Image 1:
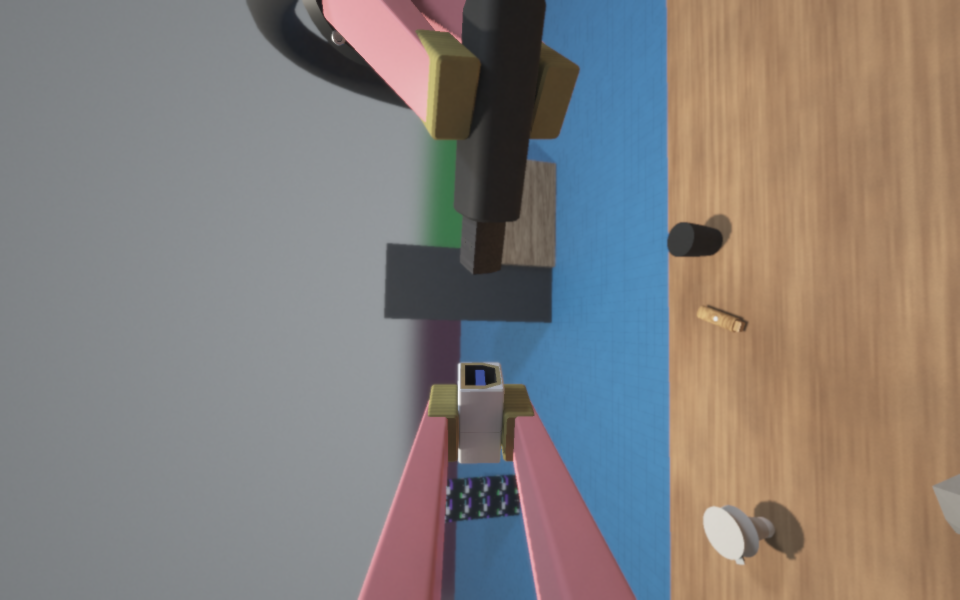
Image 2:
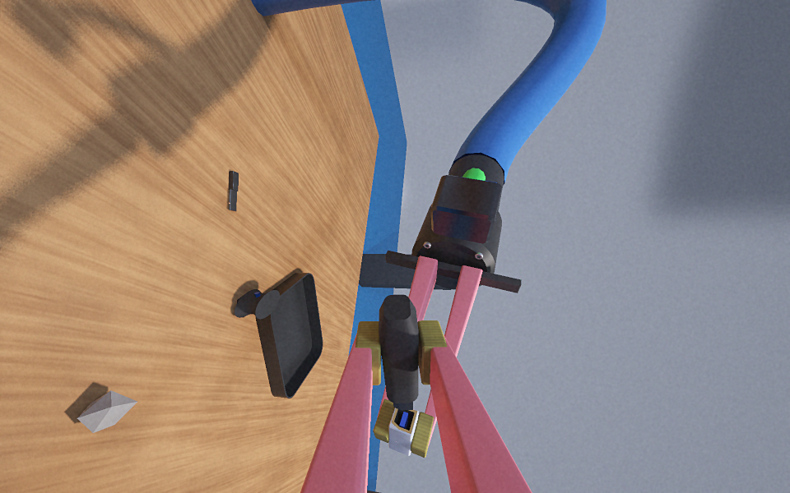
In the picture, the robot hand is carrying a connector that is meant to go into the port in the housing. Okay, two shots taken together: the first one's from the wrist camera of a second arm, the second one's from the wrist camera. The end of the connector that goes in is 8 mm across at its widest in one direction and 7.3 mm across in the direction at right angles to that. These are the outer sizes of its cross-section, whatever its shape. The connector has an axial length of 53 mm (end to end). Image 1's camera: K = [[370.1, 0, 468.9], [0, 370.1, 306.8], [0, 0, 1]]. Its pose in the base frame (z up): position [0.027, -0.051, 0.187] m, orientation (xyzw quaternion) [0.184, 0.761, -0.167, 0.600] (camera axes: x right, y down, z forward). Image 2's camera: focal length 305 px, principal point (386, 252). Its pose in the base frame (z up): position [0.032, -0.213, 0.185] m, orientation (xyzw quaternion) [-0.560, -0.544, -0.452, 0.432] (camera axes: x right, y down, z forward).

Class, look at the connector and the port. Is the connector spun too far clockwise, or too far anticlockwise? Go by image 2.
anticlockwise
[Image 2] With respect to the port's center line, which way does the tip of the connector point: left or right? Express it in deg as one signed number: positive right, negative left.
3
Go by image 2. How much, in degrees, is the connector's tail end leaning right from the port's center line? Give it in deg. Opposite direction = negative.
-3
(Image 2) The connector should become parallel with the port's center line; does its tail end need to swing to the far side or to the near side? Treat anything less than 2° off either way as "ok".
ok
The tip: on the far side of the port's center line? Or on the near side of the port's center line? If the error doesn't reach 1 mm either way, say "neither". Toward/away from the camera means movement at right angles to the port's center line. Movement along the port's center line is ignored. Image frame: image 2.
Near side
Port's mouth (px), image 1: (480, 375)
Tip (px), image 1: (480, 268)
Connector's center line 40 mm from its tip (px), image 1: (498, 57)
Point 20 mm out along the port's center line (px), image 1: (482, 301)
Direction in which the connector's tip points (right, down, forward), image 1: [-0.07, 0.90, 0.43]
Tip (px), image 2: (402, 400)
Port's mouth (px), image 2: (404, 418)
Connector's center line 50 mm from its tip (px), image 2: (397, 314)
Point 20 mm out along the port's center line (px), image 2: (405, 396)
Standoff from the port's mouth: 26.3 mm
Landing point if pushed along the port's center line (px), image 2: (401, 429)
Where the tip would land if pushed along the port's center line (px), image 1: (478, 364)
